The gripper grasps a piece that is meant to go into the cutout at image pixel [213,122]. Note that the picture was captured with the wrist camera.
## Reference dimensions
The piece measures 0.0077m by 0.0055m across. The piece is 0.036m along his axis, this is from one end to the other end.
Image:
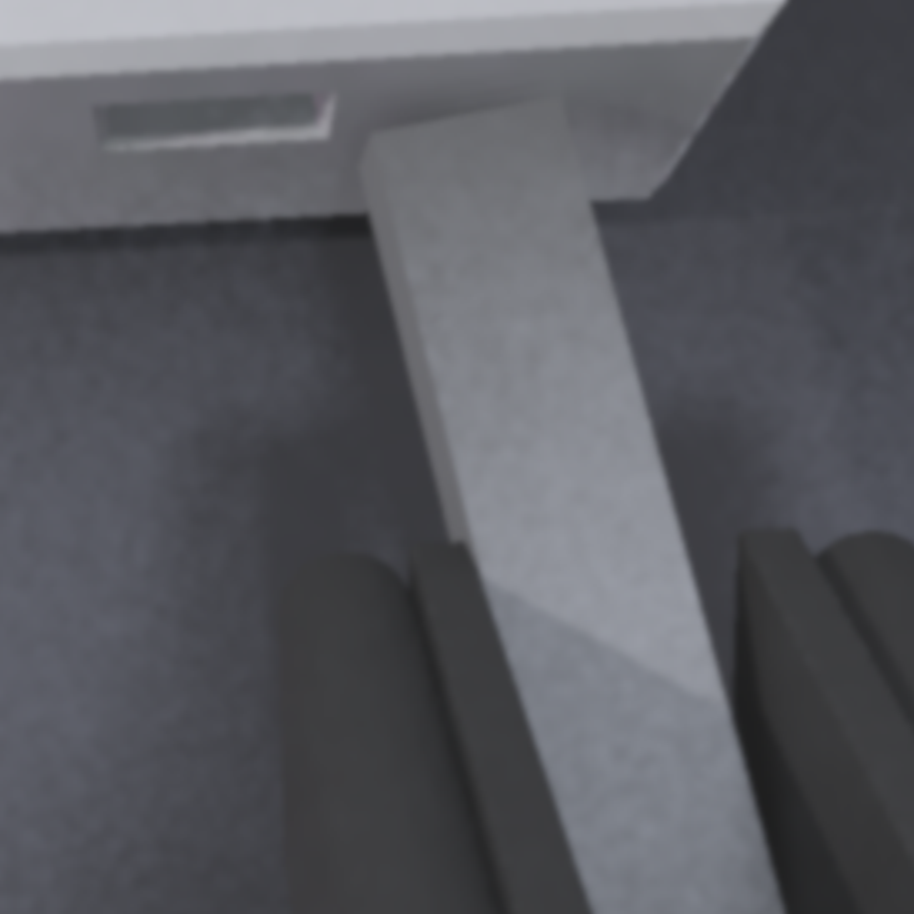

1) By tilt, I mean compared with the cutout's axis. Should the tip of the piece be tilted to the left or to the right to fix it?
The tip should be tilted to the right.
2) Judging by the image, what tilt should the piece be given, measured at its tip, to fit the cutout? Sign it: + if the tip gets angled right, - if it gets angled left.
9°
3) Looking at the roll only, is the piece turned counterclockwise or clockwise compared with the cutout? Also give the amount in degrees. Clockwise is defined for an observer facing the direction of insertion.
2° clockwise
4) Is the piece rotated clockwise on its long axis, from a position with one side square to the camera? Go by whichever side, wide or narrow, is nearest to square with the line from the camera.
yes
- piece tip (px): [457, 132]
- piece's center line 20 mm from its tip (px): [584, 622]
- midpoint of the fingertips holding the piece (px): [598, 716]
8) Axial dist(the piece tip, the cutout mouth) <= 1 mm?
yes
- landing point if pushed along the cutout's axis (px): [455, 113]
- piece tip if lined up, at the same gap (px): [214, 140]
